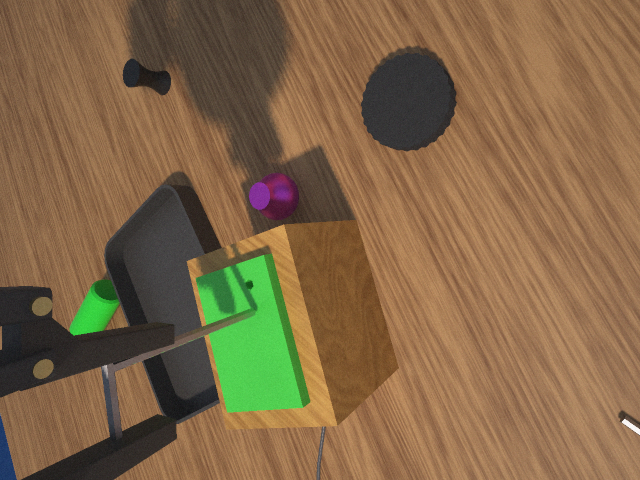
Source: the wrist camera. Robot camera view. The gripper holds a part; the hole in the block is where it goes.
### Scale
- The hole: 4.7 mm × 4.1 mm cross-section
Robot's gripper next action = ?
Swing the part's rear end 2° toward the top of the picture and 4° nearer to the camera, pivoting on its tip. Turn it 15° anticlockwise, as seen from its rear end. Move the part 11.8 mm toward the top of the picture. Then guide it straight in.
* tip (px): (253, 311)
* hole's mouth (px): (248, 284)
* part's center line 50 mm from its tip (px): (145, 353)
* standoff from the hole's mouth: 1.9 mm
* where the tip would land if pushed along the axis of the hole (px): (255, 310)
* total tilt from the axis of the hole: 5°
